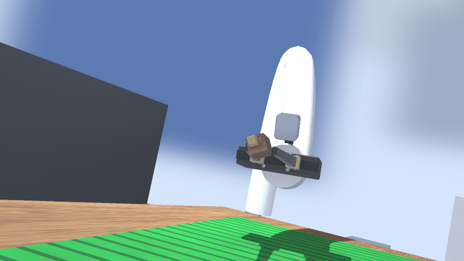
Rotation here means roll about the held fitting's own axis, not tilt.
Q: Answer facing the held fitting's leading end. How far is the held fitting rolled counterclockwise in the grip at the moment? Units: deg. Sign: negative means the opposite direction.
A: 24

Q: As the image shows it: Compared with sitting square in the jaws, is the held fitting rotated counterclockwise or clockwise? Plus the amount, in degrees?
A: counterclockwise, 24°
